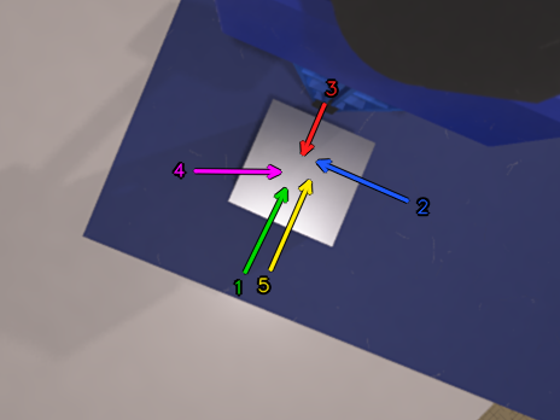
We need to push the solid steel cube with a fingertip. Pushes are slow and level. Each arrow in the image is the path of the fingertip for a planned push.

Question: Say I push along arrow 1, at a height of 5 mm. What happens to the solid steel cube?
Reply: It slides along with almost no turn.

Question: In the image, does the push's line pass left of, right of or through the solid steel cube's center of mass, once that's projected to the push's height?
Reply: Through it

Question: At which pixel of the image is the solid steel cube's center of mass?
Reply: [297, 172]

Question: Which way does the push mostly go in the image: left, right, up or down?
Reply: up

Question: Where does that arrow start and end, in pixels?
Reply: From [245, 272] to [285, 190]
